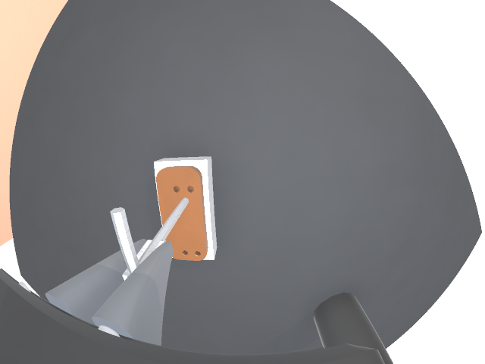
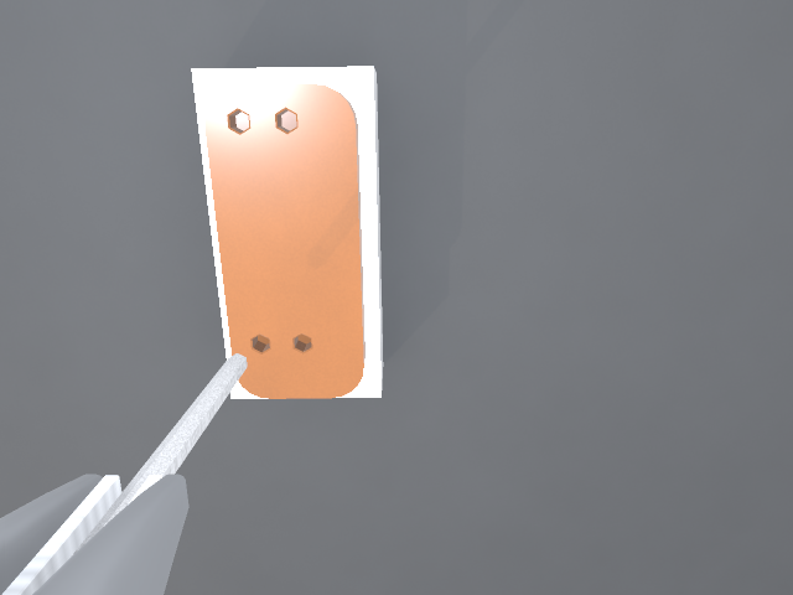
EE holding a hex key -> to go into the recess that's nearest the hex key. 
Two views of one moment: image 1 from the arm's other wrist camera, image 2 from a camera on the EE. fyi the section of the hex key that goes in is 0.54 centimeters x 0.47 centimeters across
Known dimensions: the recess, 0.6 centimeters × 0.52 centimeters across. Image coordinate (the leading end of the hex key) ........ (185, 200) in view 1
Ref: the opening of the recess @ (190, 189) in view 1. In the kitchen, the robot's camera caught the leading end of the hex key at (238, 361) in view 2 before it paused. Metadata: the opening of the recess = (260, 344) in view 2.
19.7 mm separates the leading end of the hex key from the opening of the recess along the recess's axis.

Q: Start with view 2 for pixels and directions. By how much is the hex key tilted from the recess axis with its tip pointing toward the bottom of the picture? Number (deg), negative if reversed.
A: +2
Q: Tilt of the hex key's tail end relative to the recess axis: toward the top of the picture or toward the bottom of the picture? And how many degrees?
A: Up, 2°
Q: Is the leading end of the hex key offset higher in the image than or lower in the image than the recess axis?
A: Higher
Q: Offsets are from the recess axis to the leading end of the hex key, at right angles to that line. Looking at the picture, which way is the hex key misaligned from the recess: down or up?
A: Up
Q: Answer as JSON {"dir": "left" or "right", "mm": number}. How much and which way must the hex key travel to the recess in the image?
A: {"dir": "right", "mm": 1.1}
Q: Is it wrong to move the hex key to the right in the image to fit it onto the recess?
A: No
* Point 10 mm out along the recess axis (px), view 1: (187, 192)
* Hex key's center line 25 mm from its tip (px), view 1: (175, 214)
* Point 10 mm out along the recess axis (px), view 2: (252, 357)
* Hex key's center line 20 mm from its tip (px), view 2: (214, 394)
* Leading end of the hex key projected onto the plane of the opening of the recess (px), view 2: (256, 334)
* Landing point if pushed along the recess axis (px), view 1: (191, 193)
